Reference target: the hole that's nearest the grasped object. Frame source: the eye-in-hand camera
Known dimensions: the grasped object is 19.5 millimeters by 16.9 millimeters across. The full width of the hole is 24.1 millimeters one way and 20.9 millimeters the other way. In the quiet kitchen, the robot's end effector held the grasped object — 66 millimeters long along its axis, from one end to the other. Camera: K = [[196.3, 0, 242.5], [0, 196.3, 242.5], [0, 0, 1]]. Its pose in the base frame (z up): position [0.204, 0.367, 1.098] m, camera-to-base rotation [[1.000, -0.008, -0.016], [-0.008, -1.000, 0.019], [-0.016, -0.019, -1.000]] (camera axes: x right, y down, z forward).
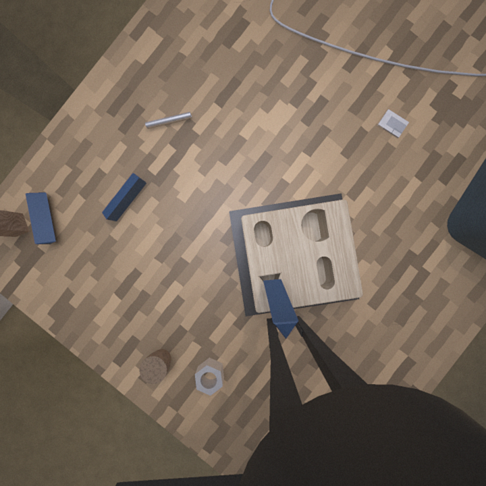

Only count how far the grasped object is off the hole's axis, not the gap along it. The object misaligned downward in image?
Yes

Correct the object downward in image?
No

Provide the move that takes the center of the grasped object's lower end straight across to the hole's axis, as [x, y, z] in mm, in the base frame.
[-0.8, 2.1, 0.0]

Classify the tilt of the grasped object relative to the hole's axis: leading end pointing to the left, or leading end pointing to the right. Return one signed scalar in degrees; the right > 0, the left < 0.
-2

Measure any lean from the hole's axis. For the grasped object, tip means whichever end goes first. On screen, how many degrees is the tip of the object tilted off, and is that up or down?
20°, up

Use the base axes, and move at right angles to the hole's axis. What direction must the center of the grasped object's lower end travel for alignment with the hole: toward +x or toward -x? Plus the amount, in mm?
0.8 mm -x

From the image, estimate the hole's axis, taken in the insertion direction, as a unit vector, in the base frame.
[0.00, 0.00, -1.00]

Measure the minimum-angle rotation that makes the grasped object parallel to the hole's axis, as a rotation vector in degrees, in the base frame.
[-20, -2, 0]

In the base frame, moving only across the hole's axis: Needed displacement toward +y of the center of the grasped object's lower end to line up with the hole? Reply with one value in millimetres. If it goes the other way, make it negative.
+2.1

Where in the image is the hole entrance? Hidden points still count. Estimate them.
(271, 281)

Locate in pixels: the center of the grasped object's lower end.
(272, 283)

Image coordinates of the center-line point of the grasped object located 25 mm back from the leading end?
(276, 297)

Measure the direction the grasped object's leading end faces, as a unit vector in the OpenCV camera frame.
[-0.02, -0.32, 0.95]

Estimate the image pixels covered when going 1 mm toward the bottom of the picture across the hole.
0.9

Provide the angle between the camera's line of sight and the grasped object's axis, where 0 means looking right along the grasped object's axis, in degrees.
32

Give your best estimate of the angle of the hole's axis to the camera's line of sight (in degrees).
12

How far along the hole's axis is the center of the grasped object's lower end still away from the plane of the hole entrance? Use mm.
Unclear from nearly end-on: about 0 to 20 mm. A look from the side would help.

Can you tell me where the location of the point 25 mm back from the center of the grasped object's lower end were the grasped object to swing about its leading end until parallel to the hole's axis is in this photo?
(275, 288)

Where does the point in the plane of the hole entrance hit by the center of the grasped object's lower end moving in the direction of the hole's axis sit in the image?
(271, 283)
